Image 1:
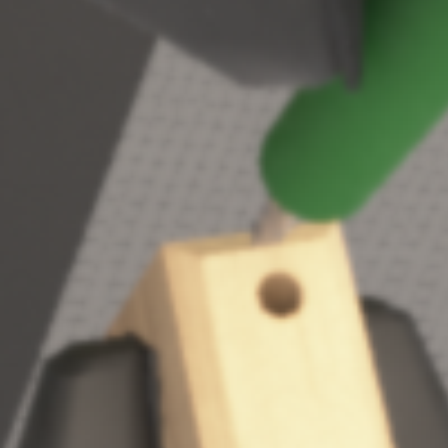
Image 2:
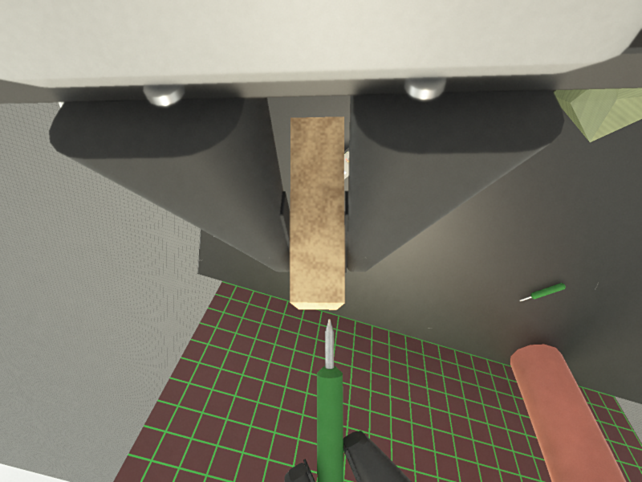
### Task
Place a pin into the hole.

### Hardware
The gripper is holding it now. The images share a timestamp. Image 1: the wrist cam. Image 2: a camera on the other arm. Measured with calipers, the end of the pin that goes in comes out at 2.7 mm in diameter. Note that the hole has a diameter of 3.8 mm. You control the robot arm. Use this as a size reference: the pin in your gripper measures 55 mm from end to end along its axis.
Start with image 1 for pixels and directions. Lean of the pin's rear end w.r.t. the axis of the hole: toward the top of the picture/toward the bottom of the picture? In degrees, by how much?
Down, 1 degree

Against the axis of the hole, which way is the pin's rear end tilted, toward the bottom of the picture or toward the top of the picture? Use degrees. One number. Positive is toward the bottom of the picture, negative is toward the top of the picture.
1

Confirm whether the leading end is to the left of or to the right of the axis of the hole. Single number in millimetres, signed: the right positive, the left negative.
-3.8

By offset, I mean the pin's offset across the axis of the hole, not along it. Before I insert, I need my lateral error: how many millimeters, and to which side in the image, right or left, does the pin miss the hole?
3.8 mm, left

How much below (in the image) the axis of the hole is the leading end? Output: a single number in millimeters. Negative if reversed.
-1.3

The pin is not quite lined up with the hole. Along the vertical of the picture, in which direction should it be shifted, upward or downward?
Downward
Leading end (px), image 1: (253, 246)
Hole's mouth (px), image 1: (280, 293)
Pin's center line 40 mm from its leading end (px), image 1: (427, 27)
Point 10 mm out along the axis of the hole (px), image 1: (316, 250)
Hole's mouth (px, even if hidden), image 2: (318, 301)
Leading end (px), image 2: (329, 319)
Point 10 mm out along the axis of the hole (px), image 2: (318, 333)
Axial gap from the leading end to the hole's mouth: 5.9 mm
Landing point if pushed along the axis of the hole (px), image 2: (329, 300)
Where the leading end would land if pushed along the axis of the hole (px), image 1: (234, 271)
